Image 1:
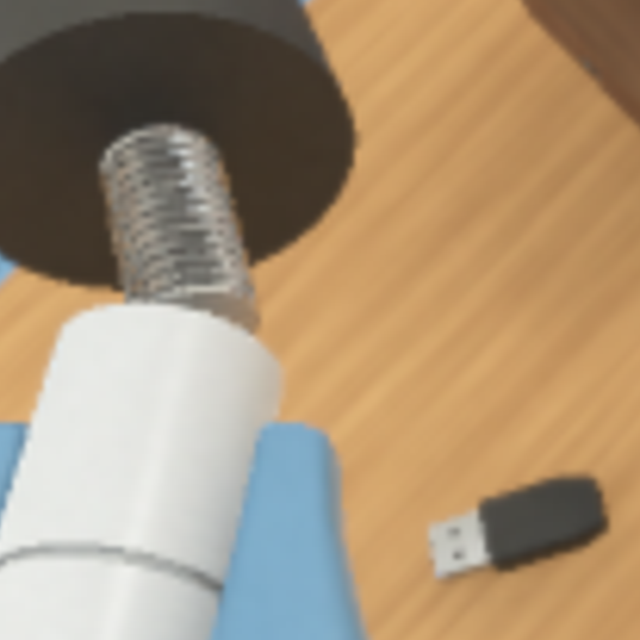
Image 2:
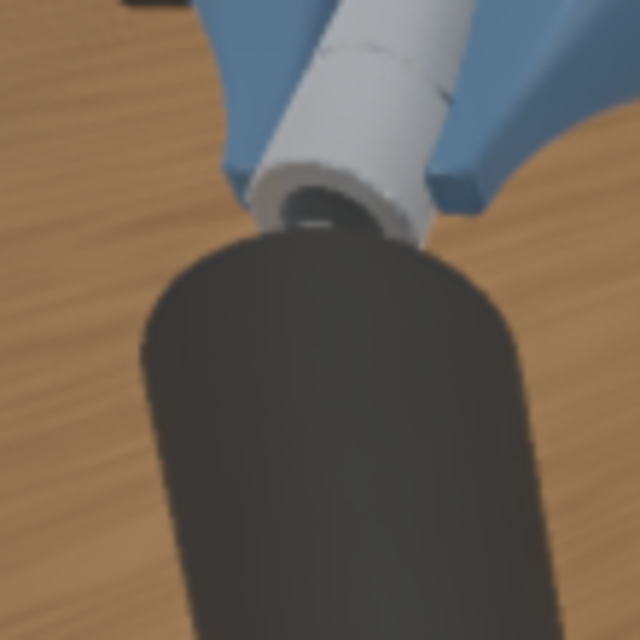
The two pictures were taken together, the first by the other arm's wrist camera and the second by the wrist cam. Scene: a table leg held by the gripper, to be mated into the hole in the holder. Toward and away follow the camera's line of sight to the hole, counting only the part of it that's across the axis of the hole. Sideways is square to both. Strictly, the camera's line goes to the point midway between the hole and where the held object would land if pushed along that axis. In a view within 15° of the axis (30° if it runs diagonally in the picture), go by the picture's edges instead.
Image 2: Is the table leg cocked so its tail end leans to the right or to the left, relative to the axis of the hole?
right
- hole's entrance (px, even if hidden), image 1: (174, 361)
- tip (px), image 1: (198, 329)
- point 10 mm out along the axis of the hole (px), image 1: (201, 258)
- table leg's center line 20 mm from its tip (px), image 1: (158, 152)
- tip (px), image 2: (321, 262)
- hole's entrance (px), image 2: (334, 229)
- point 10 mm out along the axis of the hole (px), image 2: (307, 292)
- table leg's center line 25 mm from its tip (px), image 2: (350, 422)
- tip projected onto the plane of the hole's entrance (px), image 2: (332, 239)
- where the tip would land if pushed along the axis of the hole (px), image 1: (188, 369)

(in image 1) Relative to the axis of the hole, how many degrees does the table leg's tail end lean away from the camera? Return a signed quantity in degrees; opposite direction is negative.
10

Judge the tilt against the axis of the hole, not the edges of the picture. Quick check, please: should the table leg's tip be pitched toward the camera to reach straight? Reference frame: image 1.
No

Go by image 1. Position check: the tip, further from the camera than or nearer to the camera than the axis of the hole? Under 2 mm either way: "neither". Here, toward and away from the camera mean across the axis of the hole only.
neither
